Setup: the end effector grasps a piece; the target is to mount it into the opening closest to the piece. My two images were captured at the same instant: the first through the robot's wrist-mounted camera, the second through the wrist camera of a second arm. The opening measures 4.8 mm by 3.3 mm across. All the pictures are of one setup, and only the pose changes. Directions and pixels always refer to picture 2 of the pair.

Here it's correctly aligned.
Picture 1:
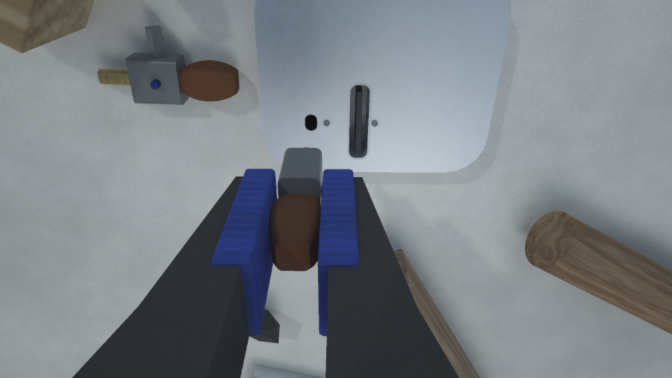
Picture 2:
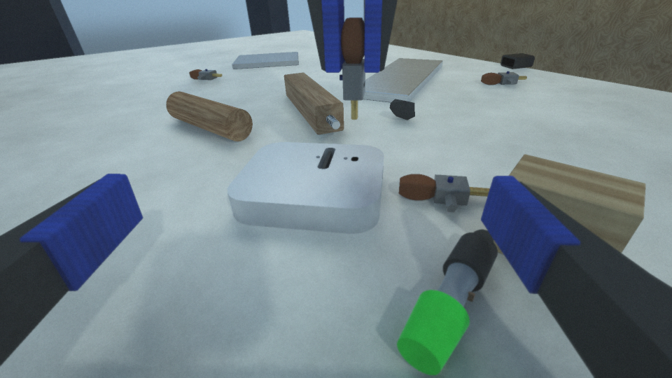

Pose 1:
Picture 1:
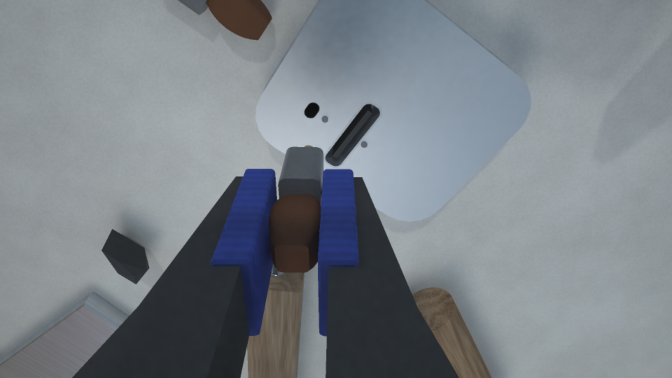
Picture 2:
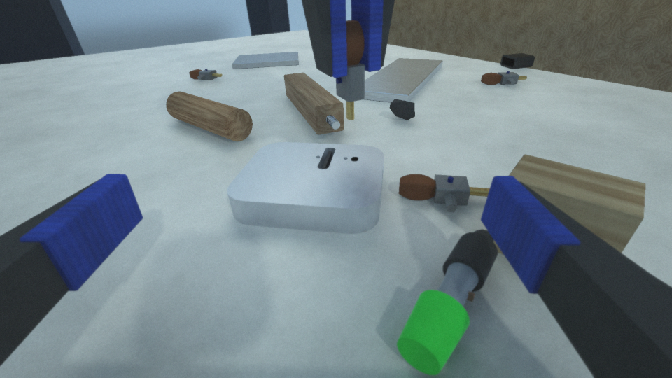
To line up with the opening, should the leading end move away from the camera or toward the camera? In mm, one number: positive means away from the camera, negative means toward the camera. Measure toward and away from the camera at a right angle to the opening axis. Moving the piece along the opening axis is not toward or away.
-2.8
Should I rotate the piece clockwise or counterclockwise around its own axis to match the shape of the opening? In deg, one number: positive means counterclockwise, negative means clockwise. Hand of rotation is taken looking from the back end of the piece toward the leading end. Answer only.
-34
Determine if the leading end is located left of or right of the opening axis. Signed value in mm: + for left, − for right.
1.9
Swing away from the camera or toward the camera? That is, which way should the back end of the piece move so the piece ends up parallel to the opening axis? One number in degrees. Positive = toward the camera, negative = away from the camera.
0
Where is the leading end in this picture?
[350, 118]
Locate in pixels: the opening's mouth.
[354, 159]
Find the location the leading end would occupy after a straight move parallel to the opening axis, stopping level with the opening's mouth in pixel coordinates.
[350, 156]
